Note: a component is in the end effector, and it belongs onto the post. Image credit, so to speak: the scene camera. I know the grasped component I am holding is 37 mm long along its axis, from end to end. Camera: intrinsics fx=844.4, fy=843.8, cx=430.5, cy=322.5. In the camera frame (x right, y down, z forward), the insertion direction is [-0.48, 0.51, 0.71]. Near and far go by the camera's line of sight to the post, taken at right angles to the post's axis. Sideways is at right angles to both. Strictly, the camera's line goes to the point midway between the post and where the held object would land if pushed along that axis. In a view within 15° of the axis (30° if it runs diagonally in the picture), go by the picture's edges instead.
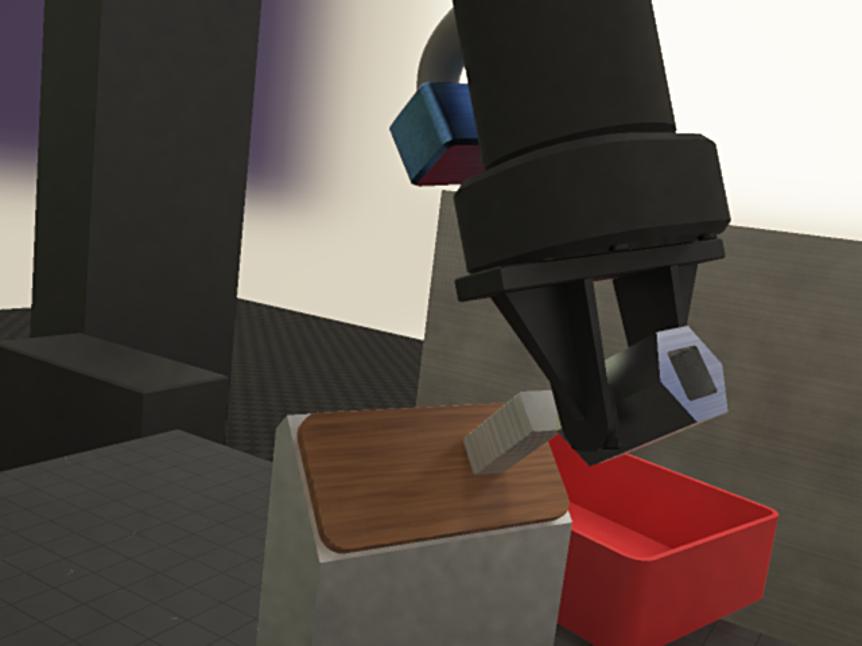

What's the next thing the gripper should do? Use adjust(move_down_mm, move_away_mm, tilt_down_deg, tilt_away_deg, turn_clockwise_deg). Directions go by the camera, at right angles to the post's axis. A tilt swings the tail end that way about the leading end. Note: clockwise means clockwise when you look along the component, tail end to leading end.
adjust(-10.0, 0.4, -7, -1, 10)
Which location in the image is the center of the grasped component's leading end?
(587, 421)
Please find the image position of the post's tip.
(542, 410)
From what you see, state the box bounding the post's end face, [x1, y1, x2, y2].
[518, 390, 566, 431]
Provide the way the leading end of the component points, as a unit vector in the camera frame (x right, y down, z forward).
[-0.55, 0.41, 0.73]
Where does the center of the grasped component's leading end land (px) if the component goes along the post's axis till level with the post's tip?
(562, 439)
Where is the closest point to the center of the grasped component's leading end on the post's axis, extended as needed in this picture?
(566, 392)
